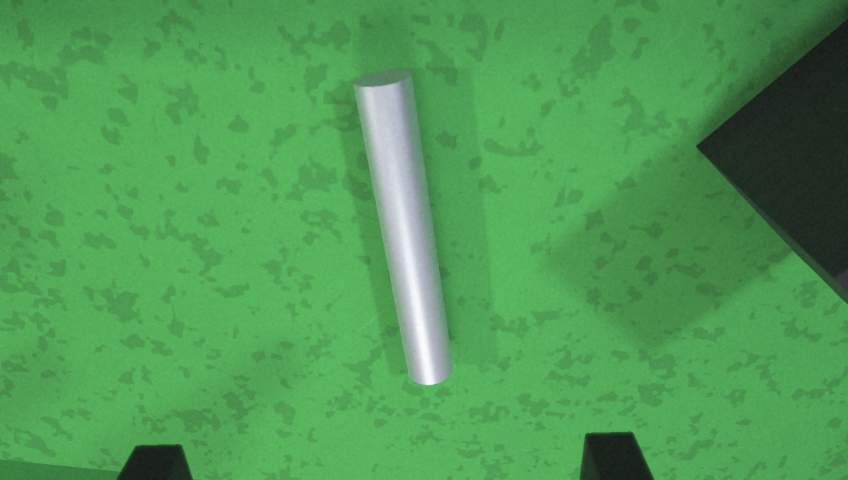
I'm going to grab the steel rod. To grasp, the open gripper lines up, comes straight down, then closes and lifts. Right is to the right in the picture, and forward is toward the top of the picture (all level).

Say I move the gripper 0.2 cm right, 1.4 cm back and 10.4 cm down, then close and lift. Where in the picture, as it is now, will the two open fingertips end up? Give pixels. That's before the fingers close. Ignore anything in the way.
[305, 250] and [511, 243]

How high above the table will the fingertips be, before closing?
0.7 cm

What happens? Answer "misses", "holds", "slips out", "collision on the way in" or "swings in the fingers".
holds
